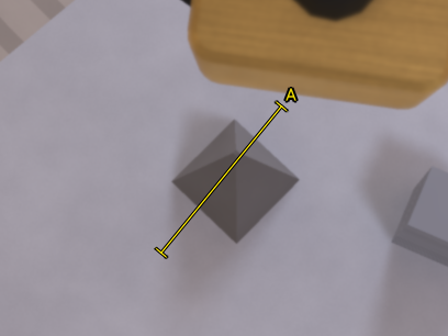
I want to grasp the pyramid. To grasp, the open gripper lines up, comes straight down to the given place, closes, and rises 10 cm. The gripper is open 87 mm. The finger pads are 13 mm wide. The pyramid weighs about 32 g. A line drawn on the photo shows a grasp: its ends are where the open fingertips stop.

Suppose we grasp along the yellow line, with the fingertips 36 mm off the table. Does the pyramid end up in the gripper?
Yes
